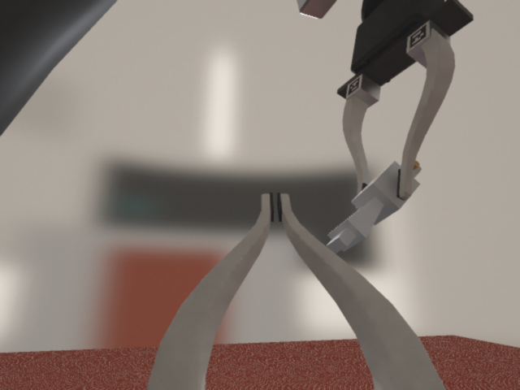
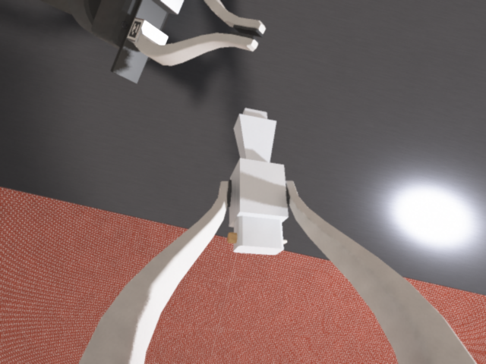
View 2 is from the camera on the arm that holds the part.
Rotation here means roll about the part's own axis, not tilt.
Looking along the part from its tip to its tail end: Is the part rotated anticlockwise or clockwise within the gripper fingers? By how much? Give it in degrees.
anticlockwise, 17°

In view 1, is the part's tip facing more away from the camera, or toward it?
toward

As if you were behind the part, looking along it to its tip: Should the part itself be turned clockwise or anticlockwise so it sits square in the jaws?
anticlockwise

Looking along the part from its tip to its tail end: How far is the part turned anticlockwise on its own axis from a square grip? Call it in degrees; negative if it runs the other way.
17
